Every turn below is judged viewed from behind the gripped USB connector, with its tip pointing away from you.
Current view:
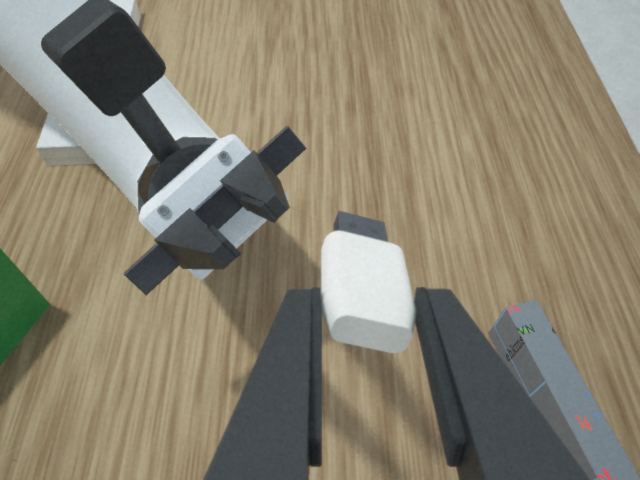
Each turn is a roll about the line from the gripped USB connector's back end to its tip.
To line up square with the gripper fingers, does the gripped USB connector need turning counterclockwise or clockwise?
Counterclockwise
